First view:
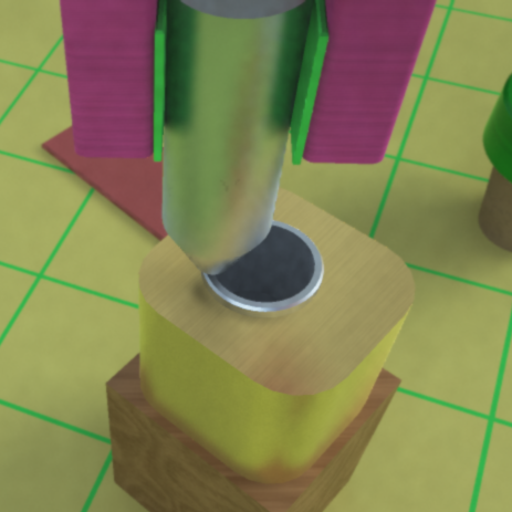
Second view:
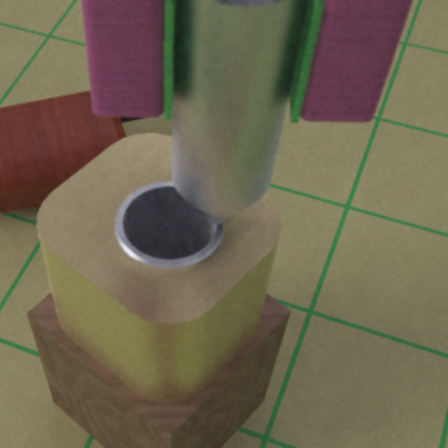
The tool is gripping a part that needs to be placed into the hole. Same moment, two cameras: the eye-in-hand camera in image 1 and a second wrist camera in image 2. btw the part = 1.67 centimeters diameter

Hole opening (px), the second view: (169, 221)
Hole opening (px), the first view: (262, 261)
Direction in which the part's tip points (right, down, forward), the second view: [0.04, 0.49, 0.87]
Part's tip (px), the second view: (216, 211)

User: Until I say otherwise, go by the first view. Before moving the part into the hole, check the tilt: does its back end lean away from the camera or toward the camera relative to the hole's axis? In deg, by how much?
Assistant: 1 deg away
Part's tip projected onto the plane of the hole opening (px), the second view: (216, 216)
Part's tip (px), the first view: (212, 261)
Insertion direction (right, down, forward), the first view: [0.04, 0.52, 0.86]
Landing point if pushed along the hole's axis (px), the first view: (211, 267)
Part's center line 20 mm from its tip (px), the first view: (222, 164)
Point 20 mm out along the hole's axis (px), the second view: (171, 139)

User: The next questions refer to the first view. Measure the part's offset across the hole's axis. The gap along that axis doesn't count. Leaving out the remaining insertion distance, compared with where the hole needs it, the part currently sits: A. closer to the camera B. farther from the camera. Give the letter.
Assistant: A
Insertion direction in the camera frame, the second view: [0.04, 0.51, 0.86]
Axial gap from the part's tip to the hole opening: 1.5 mm

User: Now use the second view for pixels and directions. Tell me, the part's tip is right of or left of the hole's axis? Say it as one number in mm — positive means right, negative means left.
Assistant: 8.4
